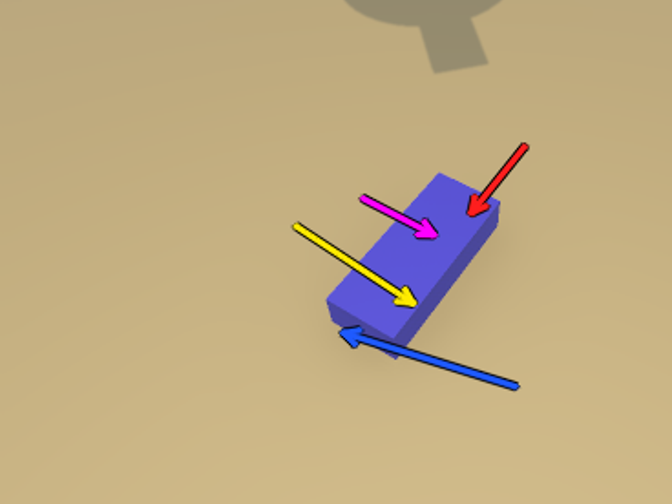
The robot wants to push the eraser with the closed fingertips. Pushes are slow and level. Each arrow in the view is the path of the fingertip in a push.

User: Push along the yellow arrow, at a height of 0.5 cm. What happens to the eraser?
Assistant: It slides, and turns counterclockwise by about 35° (seen from above).
